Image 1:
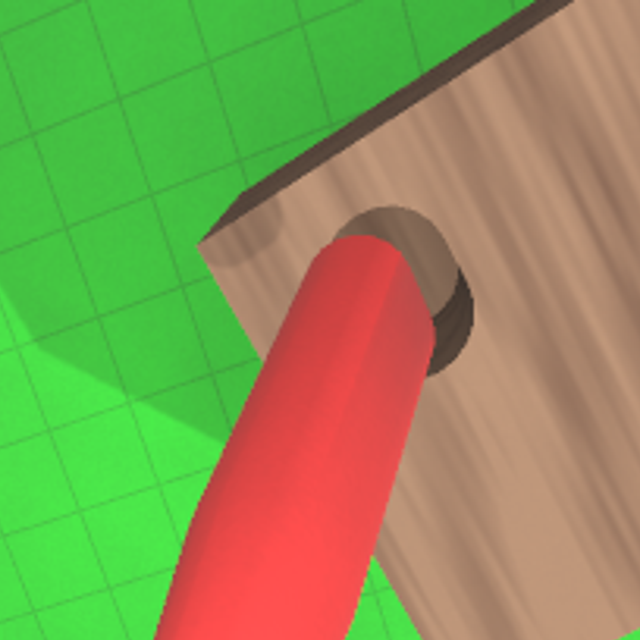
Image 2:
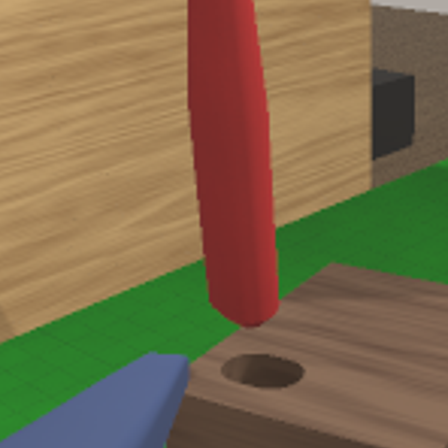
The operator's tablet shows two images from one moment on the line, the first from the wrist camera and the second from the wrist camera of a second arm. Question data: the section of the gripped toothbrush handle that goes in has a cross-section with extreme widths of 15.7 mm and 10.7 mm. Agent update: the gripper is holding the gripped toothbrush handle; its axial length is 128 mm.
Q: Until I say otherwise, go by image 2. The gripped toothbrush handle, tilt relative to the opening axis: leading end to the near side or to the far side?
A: far side

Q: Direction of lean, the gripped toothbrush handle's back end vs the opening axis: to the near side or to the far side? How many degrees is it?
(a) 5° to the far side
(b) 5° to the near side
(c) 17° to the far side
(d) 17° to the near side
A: d

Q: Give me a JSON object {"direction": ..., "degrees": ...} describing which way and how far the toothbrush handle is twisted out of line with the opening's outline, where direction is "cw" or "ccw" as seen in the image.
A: {"direction": "cw", "degrees": 6}

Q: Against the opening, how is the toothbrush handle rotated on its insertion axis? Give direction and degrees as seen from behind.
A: Clockwise 6°

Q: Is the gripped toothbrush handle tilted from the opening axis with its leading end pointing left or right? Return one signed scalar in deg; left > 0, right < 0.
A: -1

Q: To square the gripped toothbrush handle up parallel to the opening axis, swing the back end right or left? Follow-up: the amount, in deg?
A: right, 1°

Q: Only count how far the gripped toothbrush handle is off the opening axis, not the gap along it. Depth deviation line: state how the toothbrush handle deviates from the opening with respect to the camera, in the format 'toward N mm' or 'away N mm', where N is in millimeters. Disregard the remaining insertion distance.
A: away 0.7 mm

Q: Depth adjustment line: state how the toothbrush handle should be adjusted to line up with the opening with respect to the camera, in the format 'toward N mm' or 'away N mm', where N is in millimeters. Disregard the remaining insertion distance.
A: toward 0.7 mm
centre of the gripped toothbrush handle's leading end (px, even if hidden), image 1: (376, 295)
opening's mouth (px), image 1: (397, 295)
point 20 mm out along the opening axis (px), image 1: (400, 327)
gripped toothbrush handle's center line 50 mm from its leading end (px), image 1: (273, 568)
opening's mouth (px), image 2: (262, 370)
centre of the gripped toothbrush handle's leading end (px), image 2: (245, 315)
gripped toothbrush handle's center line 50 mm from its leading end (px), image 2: (228, 110)
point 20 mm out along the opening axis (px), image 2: (257, 285)
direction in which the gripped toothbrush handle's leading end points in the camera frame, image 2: [-0.03, 0.77, 0.64]
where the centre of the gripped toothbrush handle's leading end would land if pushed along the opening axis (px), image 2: (248, 369)
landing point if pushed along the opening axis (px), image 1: (376, 277)
